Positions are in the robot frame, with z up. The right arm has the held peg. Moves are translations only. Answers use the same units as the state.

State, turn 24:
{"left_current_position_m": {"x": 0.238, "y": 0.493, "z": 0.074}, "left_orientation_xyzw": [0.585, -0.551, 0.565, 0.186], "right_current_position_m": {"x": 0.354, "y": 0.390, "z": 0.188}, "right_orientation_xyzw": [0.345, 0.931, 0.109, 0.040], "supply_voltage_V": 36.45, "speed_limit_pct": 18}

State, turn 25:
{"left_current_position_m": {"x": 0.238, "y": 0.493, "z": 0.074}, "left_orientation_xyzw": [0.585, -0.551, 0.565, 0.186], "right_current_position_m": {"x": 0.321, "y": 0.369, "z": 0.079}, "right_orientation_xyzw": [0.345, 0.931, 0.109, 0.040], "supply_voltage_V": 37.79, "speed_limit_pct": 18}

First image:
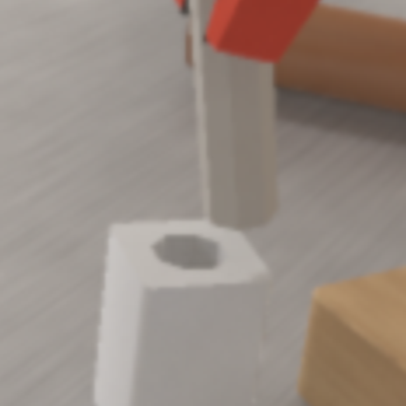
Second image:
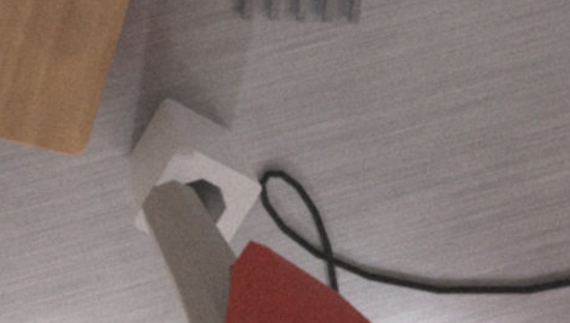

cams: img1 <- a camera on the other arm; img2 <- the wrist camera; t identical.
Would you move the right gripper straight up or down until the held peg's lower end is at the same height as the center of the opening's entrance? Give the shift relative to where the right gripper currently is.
{"x": 0.000, "y": 0.000, "z": -0.007}
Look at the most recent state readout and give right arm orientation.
[0.345, 0.931, 0.109, 0.040]
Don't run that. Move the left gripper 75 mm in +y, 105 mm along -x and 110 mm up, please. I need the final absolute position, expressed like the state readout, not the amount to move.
{"x": 0.133, "y": 0.568, "z": 0.184}
